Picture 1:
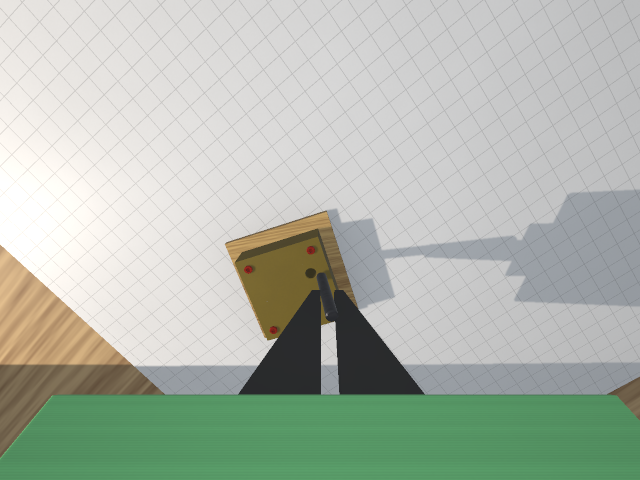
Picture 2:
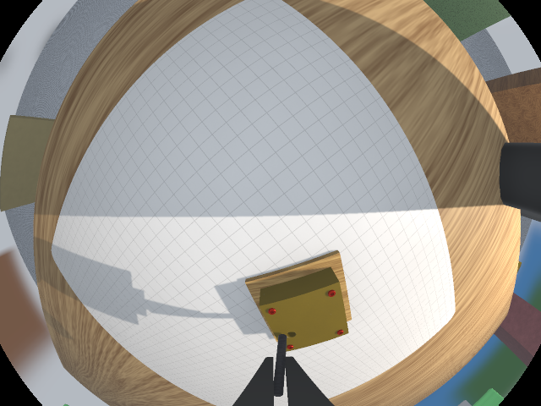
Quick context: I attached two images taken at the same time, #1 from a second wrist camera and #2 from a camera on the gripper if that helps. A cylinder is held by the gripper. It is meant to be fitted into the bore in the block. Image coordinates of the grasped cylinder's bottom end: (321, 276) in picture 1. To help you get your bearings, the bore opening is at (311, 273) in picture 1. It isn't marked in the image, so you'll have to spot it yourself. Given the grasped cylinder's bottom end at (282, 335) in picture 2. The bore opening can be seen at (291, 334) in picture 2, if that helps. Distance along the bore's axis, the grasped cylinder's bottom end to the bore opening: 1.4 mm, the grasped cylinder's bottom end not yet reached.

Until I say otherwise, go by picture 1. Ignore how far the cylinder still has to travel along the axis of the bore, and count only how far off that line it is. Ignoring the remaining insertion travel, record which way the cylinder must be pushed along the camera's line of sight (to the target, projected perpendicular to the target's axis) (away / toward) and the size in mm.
Toward, 0.9 mm
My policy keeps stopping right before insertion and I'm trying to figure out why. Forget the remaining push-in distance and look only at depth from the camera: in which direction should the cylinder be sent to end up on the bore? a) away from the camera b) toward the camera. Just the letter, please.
b
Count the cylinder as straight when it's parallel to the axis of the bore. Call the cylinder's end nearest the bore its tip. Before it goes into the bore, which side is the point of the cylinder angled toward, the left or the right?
It's angled toward the left.
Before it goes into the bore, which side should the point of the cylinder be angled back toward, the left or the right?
It should be angled back toward the right.
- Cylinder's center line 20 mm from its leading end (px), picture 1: (325, 293)
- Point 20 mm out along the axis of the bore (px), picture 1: (309, 290)
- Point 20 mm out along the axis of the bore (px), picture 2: (294, 360)
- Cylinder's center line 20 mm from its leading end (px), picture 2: (280, 362)
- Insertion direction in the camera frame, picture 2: [0.00, -0.18, 0.98]
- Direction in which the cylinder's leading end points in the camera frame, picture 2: [0.10, -0.19, 0.98]
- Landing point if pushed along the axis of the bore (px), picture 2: (282, 334)
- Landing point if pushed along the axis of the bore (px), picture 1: (321, 275)
